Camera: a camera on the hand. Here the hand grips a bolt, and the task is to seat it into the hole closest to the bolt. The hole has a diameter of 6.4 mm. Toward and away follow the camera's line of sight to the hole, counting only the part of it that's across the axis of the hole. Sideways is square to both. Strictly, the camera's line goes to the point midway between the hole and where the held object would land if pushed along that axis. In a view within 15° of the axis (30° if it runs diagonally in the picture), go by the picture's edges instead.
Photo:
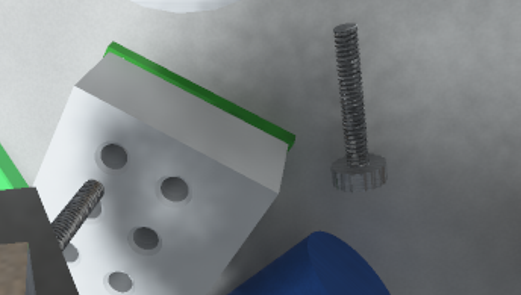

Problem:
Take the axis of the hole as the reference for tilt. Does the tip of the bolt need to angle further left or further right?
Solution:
Further left

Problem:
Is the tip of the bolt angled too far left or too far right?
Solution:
Too far right

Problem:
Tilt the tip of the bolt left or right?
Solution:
Left
